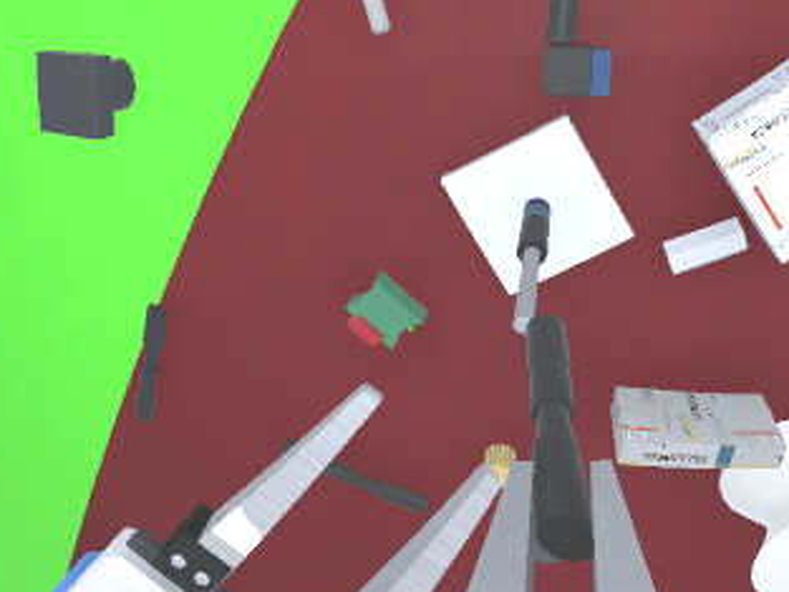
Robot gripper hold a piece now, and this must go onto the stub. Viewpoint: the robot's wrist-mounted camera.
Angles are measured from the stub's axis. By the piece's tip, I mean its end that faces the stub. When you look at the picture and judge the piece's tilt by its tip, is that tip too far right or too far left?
The tip is too far left.
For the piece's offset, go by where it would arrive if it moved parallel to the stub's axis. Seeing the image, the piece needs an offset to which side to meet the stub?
The left
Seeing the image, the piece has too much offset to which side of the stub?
The right
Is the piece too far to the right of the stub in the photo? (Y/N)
Y
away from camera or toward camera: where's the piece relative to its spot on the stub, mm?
toward camera, 10.2 mm
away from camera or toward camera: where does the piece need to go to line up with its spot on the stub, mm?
away from camera, 10.2 mm
